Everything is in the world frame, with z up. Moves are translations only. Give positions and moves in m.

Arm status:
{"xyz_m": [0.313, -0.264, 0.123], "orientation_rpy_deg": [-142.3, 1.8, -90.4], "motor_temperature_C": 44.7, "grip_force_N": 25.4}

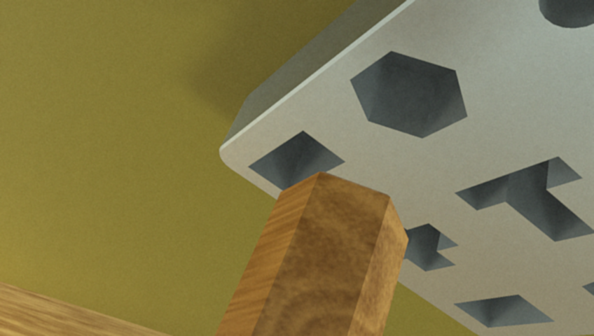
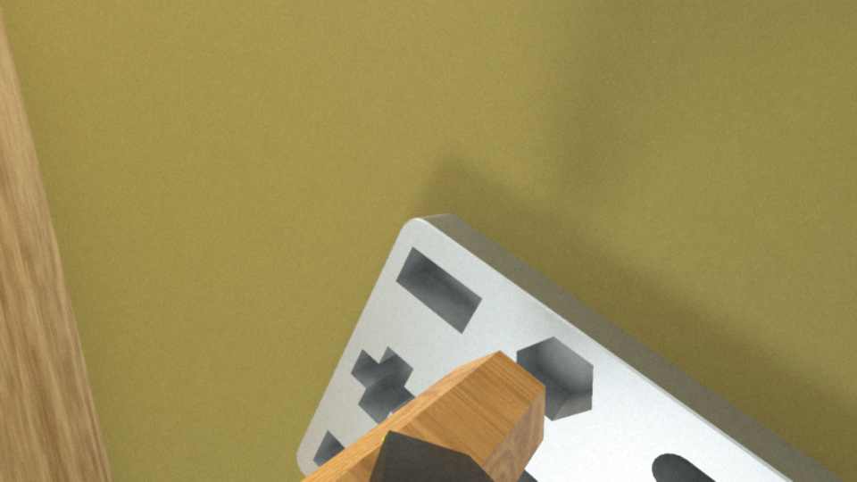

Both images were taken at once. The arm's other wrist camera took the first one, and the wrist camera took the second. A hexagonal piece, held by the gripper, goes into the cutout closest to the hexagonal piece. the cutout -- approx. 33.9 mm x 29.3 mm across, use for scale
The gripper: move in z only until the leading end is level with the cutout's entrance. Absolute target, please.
[0.313, -0.264, 0.085]
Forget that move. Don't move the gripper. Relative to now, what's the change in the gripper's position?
[0.000, 0.000, 0.000]
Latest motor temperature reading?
44.7 C
